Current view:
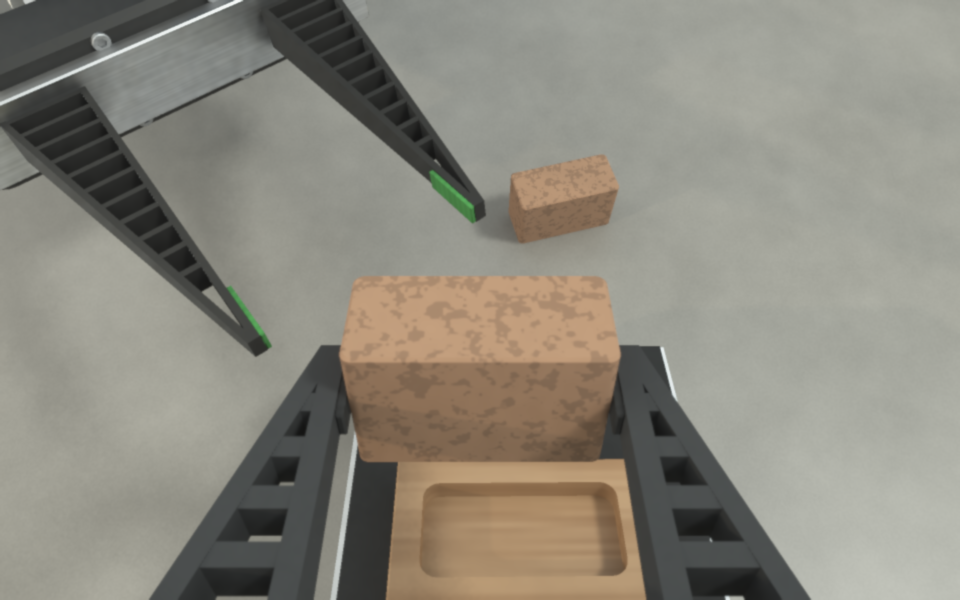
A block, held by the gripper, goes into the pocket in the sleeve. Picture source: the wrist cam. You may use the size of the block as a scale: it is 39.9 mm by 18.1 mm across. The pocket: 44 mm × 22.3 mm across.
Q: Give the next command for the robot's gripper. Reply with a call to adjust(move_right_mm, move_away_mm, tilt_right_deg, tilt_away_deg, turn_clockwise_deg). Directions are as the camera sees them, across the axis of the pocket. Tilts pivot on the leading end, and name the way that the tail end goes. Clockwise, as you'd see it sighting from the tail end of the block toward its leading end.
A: adjust(9.0, 3.6, 0, 0, 0)
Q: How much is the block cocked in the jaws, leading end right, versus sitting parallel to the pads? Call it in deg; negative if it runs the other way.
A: 0
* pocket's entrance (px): [521, 527]
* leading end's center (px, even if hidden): [479, 419]
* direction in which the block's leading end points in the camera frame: [0.00, 0.72, 0.69]
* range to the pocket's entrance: 16.3 cm
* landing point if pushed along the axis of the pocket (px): [479, 540]
